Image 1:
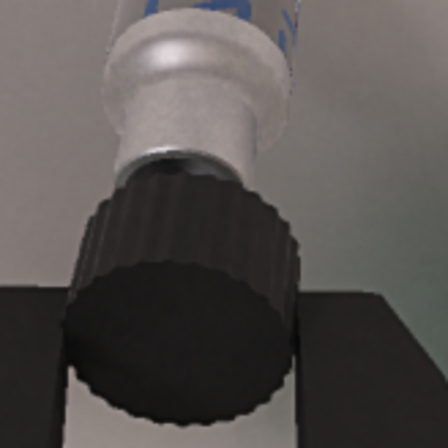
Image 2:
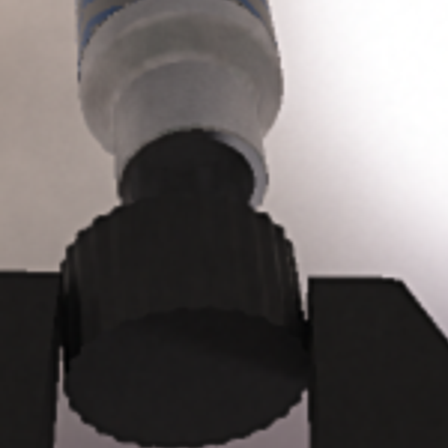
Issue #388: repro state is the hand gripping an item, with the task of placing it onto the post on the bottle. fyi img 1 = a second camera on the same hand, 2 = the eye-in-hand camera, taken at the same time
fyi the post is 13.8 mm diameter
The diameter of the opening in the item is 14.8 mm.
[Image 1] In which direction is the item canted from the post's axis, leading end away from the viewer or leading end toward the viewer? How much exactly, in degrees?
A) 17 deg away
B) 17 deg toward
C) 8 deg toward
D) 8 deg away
D

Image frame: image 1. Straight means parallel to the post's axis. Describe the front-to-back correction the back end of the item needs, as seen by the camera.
Leaning away from the camera

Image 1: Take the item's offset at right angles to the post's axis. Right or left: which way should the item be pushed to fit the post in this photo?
It should be pushed to the left.

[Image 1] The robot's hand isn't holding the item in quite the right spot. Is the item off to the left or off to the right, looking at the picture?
It's off to the right.

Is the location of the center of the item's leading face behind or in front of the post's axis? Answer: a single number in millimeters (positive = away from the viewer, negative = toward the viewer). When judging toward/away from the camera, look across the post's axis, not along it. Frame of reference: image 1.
-2.0

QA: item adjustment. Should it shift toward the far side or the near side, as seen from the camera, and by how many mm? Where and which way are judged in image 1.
Far side, 2.0 mm

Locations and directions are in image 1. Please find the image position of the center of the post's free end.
(180, 198)

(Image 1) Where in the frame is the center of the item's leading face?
(190, 258)

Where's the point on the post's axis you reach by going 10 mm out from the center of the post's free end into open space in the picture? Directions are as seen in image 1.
(169, 275)

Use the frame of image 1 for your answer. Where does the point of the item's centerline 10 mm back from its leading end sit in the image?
(178, 332)

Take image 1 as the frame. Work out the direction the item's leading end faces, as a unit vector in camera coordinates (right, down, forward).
[0.11, -0.50, 0.86]

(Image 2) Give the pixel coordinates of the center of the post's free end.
(192, 186)

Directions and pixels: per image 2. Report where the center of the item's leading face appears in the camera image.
(177, 270)

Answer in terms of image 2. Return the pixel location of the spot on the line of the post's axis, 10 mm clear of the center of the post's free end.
(201, 261)

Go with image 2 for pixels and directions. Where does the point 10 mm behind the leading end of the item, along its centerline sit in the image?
(186, 363)

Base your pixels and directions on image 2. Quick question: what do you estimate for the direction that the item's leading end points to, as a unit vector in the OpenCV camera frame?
[-0.07, -0.62, 0.78]

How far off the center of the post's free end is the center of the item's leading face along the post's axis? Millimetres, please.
9.1 mm

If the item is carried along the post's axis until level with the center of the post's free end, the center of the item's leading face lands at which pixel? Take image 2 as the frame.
(171, 202)

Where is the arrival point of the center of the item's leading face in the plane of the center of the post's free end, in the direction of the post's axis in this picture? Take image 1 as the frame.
(200, 187)

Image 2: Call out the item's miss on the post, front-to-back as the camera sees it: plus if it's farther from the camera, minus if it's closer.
+1.6 mm

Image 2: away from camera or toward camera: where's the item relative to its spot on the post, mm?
away from camera, 1.6 mm
